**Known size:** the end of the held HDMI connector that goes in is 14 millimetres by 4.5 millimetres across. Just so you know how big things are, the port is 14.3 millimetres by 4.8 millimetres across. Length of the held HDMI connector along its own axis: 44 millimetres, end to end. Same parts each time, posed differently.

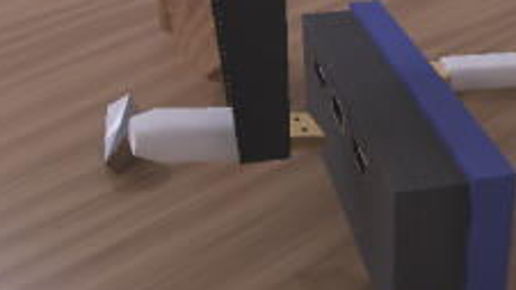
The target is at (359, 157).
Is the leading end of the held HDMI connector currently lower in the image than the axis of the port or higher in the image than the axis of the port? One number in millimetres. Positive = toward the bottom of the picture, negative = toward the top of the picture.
-6.9

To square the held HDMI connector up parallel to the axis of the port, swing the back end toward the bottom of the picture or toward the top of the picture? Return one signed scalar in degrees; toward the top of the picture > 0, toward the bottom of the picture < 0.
-5

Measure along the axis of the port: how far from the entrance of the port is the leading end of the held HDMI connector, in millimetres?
7.2 mm

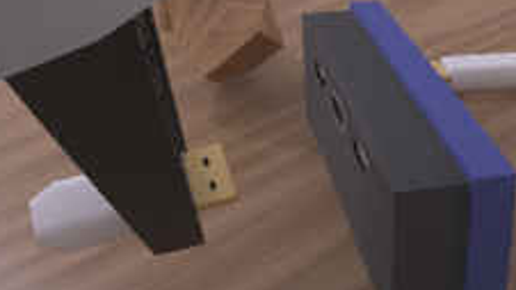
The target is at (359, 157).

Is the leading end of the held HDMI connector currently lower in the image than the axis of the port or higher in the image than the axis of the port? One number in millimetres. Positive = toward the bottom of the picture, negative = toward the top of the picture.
0.2

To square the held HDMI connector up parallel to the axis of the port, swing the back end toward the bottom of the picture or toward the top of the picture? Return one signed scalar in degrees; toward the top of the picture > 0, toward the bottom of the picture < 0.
8

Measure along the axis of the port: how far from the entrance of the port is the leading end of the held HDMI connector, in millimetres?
29.6 mm
